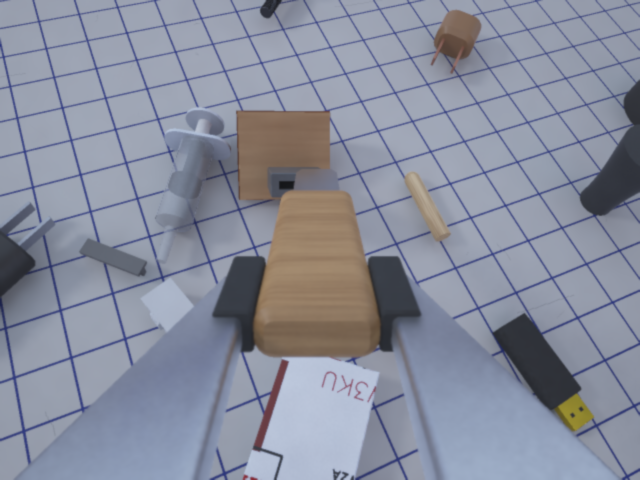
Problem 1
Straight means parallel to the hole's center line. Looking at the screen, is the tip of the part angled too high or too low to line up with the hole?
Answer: Too high
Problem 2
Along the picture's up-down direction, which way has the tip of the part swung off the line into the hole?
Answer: Upward
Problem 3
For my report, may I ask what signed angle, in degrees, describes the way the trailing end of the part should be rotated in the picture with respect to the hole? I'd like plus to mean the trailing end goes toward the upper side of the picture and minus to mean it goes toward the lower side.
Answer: +9°
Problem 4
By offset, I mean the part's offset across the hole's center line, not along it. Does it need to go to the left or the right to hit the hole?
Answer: left
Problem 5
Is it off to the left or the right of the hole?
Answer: right
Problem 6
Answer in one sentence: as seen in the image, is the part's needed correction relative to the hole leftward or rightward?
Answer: Its needed correction is leftward.
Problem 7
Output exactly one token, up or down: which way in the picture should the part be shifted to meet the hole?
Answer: down
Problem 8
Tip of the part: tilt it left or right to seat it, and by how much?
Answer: Left by 7°
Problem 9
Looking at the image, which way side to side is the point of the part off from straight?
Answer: Right
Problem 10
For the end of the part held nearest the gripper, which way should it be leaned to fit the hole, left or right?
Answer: right
